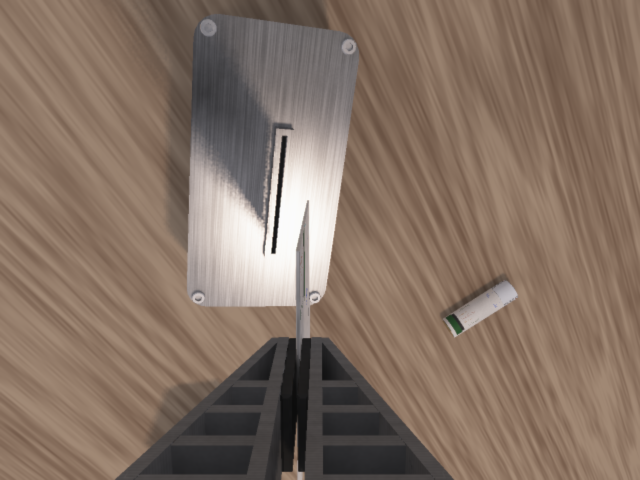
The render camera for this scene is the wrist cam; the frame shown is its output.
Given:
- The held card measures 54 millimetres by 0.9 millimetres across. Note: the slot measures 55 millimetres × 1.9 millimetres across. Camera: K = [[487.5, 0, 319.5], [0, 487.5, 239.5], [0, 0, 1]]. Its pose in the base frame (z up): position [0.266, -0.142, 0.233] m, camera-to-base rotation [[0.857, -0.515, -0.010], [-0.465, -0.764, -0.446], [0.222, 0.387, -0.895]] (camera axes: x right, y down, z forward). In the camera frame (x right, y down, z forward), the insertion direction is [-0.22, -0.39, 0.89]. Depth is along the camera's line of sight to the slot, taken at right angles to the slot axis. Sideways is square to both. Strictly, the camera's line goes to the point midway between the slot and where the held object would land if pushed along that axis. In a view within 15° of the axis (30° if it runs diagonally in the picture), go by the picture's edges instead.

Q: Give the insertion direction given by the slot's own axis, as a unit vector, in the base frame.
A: [0.00, 0.00, -1.00]
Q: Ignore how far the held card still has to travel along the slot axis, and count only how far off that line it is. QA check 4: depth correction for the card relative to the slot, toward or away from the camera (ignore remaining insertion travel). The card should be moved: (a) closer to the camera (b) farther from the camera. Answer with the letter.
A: a
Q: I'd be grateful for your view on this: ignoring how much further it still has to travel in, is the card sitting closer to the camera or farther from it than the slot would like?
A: farther
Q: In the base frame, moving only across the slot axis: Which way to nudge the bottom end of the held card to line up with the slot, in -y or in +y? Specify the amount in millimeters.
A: +y, 14.8 mm
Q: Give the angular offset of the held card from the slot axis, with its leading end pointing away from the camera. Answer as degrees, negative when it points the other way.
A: +16
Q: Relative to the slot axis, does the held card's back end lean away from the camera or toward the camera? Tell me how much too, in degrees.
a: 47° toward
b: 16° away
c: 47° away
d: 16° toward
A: d
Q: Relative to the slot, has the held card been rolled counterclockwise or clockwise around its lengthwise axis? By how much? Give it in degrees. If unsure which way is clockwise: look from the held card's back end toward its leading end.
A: counterclockwise, 6°
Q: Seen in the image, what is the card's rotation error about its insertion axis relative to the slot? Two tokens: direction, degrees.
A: anticlockwise 6
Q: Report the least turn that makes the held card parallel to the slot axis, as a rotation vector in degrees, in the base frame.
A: [17, 5, 0]
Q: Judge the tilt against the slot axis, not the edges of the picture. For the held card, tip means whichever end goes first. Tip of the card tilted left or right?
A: Right
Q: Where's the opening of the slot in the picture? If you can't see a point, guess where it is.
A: (278, 197)
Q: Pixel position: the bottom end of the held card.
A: (308, 271)
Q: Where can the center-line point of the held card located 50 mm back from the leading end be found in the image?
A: (304, 317)
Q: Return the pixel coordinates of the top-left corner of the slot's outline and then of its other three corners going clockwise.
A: (282, 137), (286, 137), (275, 252), (271, 252)
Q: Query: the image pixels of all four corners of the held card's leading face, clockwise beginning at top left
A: (306, 203), (309, 203), (309, 335), (307, 335)
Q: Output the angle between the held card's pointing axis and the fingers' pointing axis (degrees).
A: 0°
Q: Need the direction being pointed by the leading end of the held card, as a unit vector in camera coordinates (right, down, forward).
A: [0.00, -0.20, 0.98]
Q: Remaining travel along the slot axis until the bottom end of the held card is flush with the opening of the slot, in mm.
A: 45.6 mm
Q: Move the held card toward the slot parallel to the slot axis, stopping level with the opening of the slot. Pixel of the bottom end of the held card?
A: (288, 227)
